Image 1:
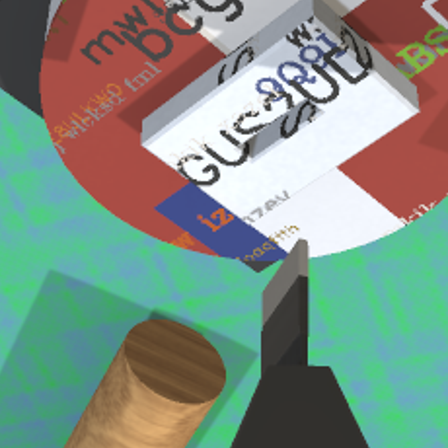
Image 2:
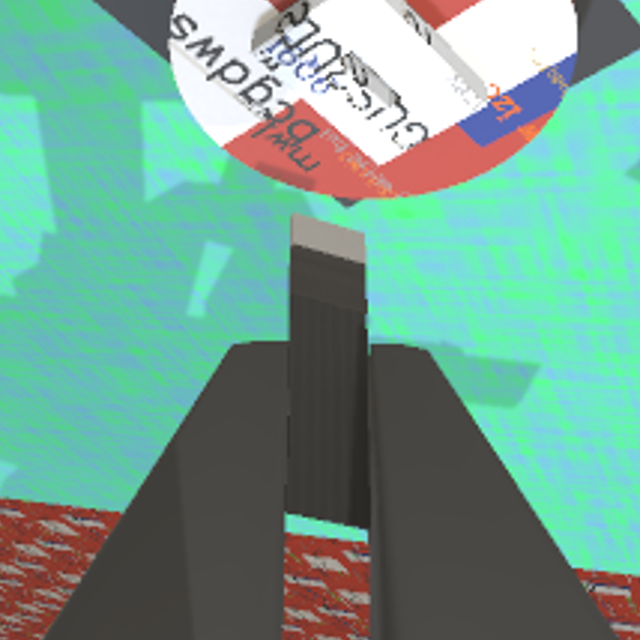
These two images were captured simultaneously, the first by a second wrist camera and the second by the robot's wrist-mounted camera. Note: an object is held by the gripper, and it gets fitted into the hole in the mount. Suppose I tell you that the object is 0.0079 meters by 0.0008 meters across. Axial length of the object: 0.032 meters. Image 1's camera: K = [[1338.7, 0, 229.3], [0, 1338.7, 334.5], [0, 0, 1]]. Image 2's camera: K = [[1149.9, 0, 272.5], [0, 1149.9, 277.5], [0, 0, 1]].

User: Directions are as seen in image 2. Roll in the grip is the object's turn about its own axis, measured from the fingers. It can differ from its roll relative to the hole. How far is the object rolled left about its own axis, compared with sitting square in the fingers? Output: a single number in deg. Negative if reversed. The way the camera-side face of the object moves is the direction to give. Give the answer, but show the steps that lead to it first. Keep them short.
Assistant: Across its tip, its midline runs from (292, 214) to (363, 235)
Square in the fingers, that would run from (288, 224) to (367, 226)
So it's rolled about 22° right
Answer: -22

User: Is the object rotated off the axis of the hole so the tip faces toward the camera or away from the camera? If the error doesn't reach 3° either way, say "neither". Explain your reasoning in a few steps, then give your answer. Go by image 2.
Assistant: Tip at (328, 225)
30 mm back along its center line: (328, 495)
If it were straight, that would be at (313, 490)
The difference has a component of 4.5 px away from the camera
At about 5.62 px/mm, that's 4.5 / 5.62 = 0.8 mm
Its rear end leans asin(0.8 / 30) = 2° that way, so its tip points toward the camera
Answer: neither

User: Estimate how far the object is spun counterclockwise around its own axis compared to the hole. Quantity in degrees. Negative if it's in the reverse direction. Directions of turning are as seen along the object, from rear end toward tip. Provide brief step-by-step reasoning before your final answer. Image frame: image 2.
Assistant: Across its tip, its midline runs from (292, 214) to (363, 235)
Matched to the hole, that would run from (301, 205) to (353, 243)
So it's rolled about 24° counterclockwise
Answer: +24

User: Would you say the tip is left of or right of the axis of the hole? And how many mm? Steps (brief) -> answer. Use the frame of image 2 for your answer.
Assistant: Tip at (328, 225), hole at (370, 81)
Gap along the axis ≈ 21.9 mm
Pushed straight in, it lands at (336, 79)
Its miss has a component of 34.4 px left
Scale that way ≈ 8.87 px/mm
Offset = 34.4 / 8.87 = 3.9 mm
Answer: Left, 3.9 mm

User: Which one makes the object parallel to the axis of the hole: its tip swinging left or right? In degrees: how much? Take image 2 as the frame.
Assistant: Right, 3°

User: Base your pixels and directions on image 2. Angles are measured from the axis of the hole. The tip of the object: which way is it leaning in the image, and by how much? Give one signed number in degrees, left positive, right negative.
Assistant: 3°

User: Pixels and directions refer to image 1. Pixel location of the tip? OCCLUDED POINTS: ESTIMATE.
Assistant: (284, 267)

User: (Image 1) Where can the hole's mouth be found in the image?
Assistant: (278, 131)

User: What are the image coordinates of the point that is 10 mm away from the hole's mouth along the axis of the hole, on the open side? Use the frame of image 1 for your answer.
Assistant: (280, 202)

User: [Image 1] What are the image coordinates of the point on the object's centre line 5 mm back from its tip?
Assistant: (284, 312)

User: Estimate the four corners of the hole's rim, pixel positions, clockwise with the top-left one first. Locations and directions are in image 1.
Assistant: (237, 149), (306, 100), (321, 112), (251, 160)

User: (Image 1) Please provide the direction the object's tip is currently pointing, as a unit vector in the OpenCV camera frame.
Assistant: [0.03, -0.80, 0.60]

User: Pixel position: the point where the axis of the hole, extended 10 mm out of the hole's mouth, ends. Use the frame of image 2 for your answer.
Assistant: (368, 144)

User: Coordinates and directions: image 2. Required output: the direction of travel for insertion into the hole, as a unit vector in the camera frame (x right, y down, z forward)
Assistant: [0.07, -0.78, 0.62]

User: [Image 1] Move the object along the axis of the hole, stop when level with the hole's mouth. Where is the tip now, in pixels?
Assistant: (279, 100)
